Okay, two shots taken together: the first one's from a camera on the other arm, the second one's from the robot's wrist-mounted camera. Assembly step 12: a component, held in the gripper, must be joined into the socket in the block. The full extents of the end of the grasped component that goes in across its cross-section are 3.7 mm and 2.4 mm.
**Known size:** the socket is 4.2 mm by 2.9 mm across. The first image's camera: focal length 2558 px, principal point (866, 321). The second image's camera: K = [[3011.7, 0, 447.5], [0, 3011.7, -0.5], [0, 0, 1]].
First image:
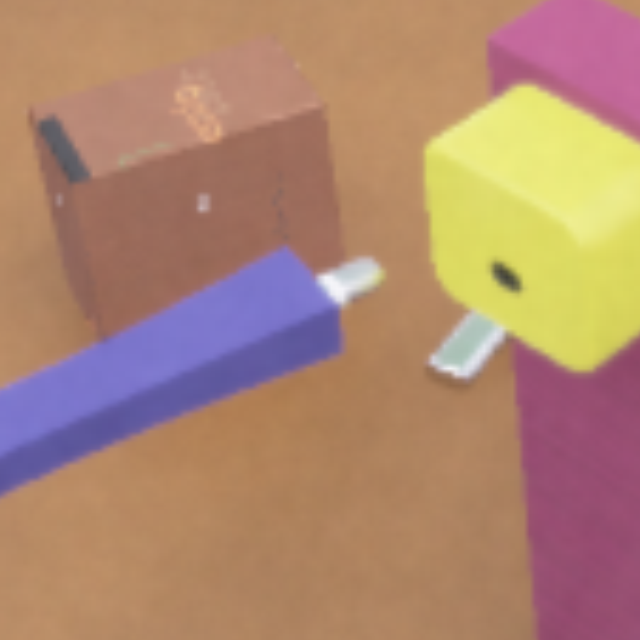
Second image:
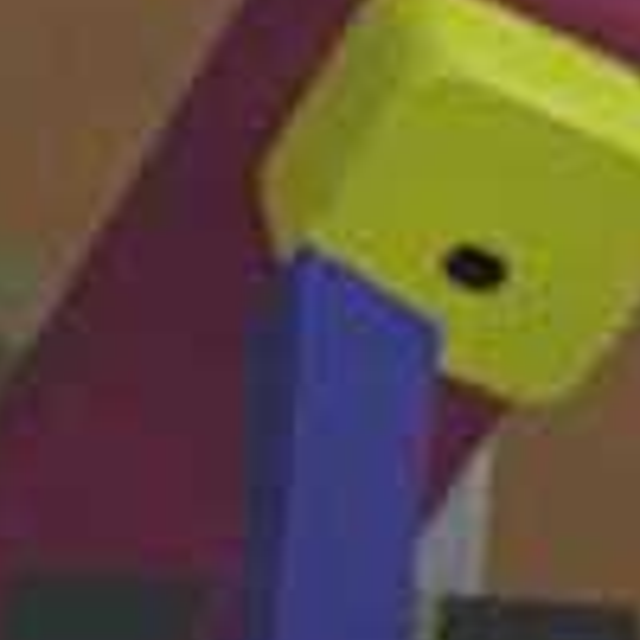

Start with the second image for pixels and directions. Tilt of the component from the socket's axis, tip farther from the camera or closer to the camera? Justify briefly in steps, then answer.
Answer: Tip at (347, 272)
30 mm back along its center line: (327, 542)
If it were straight, that would be at (443, 596)
The difference has a component of 79.3 px closer to the camera
At about 16.78 px/mm, that's 79.3 / 16.78 = 4.7 mm
Its rear end leans asin(4.7 / 30) = 9° that way, so its tip points farther from the camera
Answer: farther

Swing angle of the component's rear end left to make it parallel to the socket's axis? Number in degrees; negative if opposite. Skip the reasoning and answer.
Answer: -8

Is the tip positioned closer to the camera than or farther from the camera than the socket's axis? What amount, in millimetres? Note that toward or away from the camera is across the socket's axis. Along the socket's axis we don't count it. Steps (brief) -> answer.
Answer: The second image: tip at (347, 272), socket at (475, 269)
The first image: tip at (377, 271), socket at (505, 277)
Let g be the gap along the axis, d the offset away from the second image's camera, and s the offset to the right in the second image
s ≈ -7.1 mm
In the second image it looks -2.3 mm out along the axis: 0.55 g + 0.84 d + 0.03 s = -2.3
In the first image it looks 9.4 mm out along the axis: 0.86 g + 0.02 d - 0.51 s = 9.4
Solving: g = 6.9 mm, d = -7.0 mm
Answer: closer, 7.0 mm

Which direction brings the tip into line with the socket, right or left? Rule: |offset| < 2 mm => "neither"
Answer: right
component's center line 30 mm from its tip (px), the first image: (80, 406)
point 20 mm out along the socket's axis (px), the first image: (346, 390)
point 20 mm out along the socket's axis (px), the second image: (546, 460)
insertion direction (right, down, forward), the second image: [-0.18, -0.44, 0.88]
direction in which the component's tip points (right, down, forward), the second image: [0.00, -0.34, 0.94]
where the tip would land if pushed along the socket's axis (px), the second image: (329, 212)
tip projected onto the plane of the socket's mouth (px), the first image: (430, 235)
